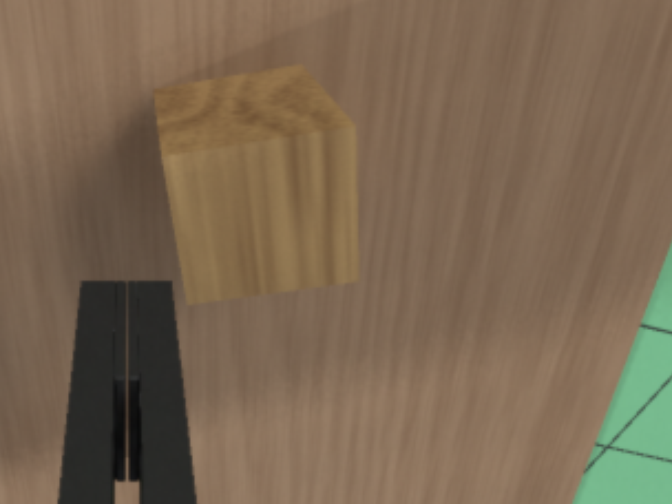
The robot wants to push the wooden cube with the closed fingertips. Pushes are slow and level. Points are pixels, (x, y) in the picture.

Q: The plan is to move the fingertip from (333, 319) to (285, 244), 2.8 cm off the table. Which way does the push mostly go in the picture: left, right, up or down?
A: up

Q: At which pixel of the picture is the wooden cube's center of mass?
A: (247, 177)

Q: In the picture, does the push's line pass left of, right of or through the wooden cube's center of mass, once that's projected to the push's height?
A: Through it

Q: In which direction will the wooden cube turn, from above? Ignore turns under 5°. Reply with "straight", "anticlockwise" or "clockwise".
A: straight
